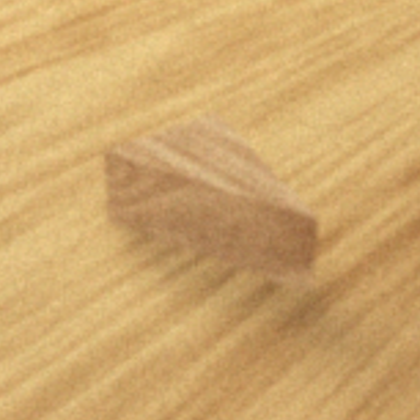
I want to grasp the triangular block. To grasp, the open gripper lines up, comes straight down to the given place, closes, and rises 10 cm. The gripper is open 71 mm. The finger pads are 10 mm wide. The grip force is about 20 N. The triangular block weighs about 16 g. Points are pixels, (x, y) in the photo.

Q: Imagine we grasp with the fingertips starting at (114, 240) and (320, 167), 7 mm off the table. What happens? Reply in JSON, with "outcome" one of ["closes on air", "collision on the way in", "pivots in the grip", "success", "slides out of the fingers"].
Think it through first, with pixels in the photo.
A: Way in: clear.
The fingers overlap it by 15 mm from their tips.
Width at the pads: 28 mm
Once gripped, the pads press on it about 20° from head-on.
Weight: about 16 g
Center of mass: (208, 193), 1 mm horizontally from the middle of where it's gripped
The pads can hold that.
Answer: {"outcome": "success"}
